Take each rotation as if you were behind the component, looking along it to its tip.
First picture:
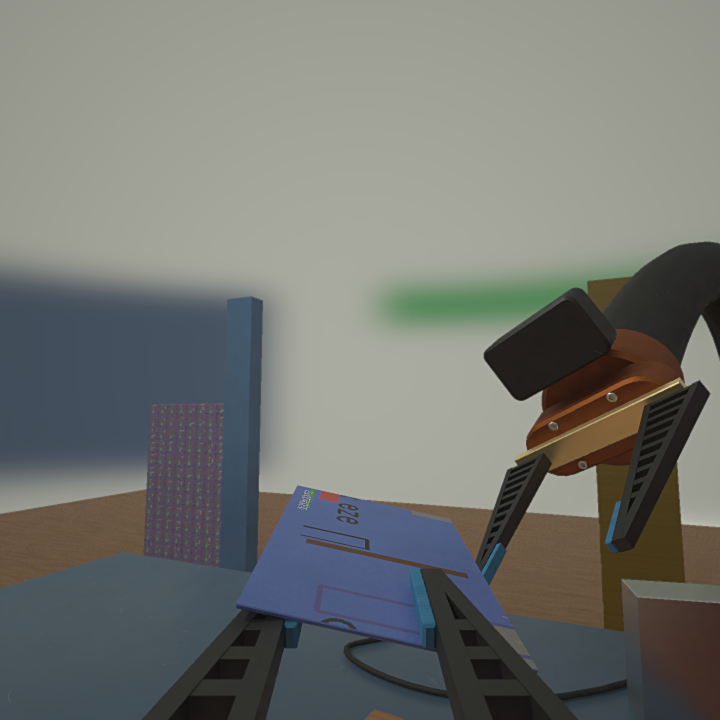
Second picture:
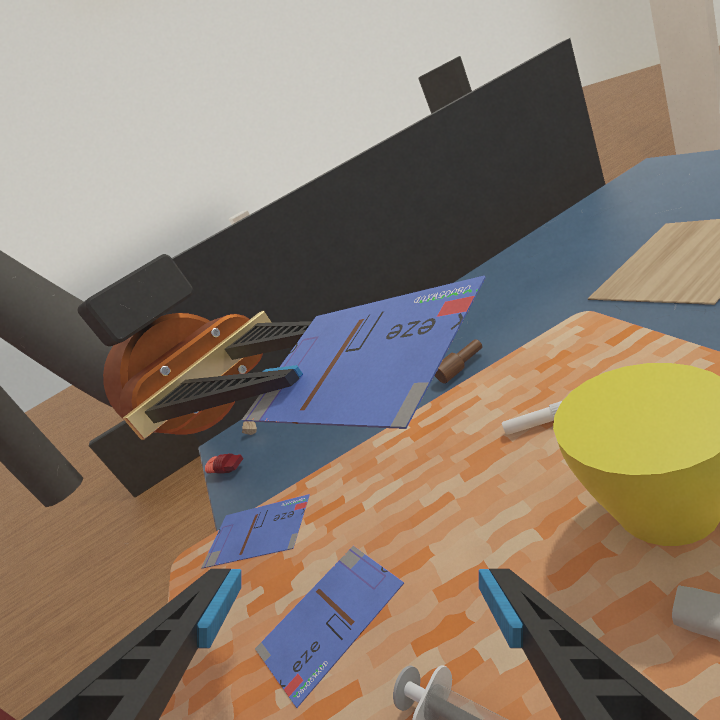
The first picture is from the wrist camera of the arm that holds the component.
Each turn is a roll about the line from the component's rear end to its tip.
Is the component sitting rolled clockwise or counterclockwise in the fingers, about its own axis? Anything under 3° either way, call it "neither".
clockwise
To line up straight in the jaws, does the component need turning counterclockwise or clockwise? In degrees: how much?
counterclockwise, 12°
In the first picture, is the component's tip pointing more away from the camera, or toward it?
away
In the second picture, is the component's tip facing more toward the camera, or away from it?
toward
